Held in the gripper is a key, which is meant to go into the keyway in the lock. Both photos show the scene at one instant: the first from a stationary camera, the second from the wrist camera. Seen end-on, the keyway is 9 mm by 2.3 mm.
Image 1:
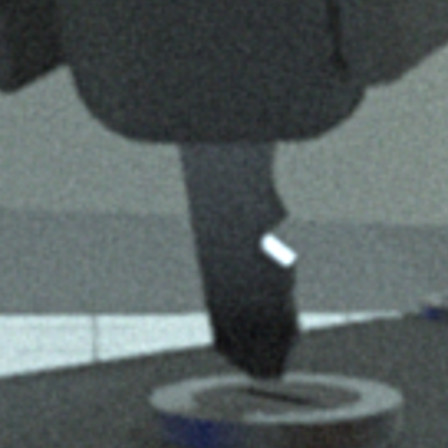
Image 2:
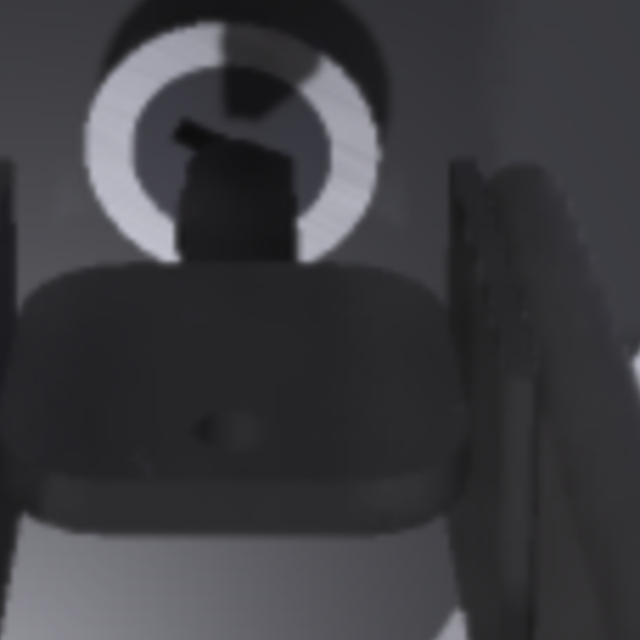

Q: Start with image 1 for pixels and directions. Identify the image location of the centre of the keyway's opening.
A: [277, 397]
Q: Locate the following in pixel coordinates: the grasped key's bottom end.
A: [269, 377]
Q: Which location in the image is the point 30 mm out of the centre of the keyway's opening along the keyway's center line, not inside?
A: [265, 50]
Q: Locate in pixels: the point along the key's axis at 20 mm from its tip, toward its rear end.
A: [233, 152]
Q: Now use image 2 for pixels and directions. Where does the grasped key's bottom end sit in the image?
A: [230, 153]
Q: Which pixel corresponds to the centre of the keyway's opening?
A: [231, 153]
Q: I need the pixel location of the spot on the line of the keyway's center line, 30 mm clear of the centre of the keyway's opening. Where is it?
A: [197, 415]
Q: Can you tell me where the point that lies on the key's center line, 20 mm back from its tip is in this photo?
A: [231, 277]
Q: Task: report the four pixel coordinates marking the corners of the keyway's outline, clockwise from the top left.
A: [183, 115], [293, 168], [278, 191], [169, 139]
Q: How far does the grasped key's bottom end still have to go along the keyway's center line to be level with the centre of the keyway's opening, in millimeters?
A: 2.0 mm
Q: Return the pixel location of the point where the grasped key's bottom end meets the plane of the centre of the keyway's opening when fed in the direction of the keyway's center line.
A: [232, 139]
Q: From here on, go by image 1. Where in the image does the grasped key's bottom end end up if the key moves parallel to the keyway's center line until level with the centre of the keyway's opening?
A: [270, 399]
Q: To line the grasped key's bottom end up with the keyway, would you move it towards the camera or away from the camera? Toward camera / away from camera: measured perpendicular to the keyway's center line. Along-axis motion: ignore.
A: away
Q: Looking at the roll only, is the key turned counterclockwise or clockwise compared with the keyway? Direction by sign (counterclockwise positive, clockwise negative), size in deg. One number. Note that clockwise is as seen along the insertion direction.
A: 27
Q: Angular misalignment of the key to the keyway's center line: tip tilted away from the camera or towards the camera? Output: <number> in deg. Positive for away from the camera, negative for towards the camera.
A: 7
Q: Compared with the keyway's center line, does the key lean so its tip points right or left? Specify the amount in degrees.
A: 7° right
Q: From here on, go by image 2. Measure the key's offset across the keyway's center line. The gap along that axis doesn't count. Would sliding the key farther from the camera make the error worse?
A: No
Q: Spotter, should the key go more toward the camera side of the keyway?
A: No
